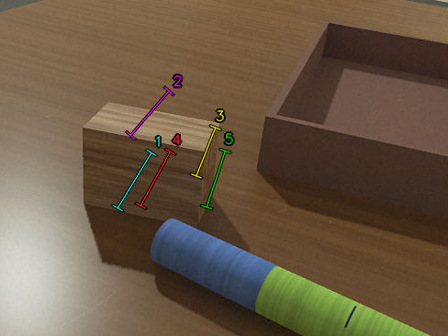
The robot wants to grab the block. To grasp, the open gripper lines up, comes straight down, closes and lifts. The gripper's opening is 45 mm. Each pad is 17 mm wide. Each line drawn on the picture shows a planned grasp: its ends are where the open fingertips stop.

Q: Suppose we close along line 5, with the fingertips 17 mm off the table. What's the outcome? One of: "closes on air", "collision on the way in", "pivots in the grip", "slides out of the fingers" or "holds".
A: holds
